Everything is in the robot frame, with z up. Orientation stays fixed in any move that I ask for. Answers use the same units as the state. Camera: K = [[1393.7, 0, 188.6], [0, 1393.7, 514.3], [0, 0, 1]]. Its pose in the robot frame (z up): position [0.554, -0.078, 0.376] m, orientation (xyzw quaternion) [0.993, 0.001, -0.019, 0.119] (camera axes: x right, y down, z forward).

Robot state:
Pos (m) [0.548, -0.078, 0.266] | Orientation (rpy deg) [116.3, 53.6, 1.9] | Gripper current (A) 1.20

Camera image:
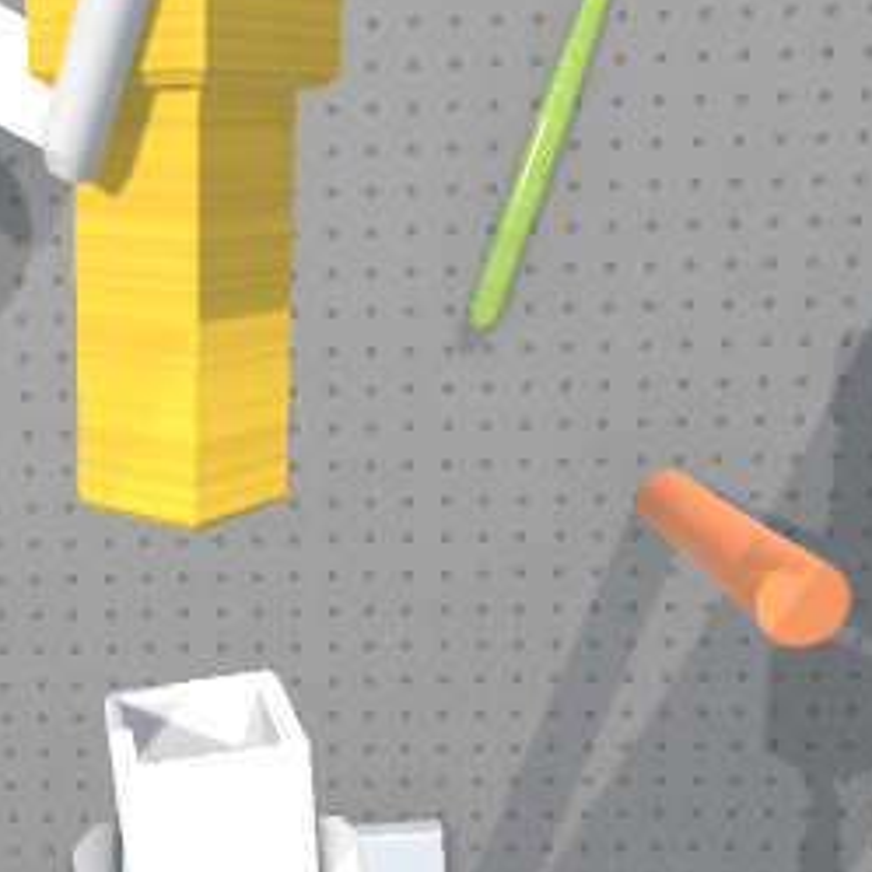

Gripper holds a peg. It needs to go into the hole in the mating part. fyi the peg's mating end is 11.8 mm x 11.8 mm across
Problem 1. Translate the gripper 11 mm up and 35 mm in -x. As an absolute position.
[0.513, -0.078, 0.277]
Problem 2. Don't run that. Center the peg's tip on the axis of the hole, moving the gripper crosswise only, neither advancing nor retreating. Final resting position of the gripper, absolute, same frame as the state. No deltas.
[0.547, -0.078, 0.261]
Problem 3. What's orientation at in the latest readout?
[116.3, 53.6, 1.9]
